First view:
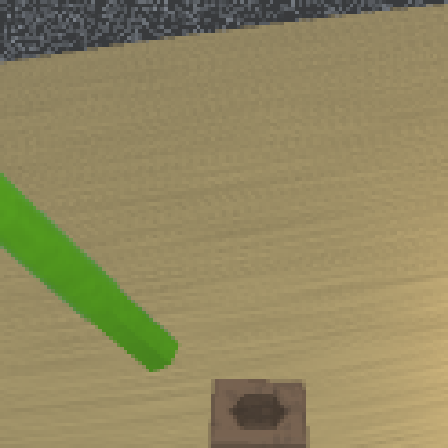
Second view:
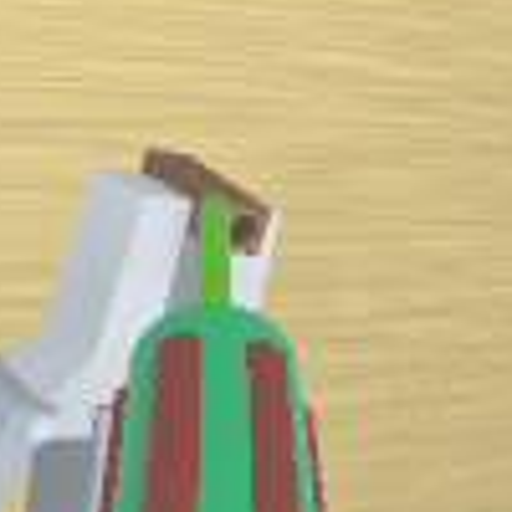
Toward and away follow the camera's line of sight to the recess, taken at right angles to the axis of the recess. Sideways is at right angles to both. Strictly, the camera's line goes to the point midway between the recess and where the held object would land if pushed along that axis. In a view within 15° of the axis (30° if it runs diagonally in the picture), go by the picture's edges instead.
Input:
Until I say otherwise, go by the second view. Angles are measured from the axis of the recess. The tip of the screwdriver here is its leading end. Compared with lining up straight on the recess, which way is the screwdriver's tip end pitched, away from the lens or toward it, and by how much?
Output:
Away from the lens, 25°
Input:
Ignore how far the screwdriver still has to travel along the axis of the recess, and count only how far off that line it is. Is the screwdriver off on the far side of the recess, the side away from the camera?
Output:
No
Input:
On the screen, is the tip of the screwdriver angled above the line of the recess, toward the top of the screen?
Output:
Yes
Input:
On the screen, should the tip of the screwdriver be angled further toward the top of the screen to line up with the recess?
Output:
No
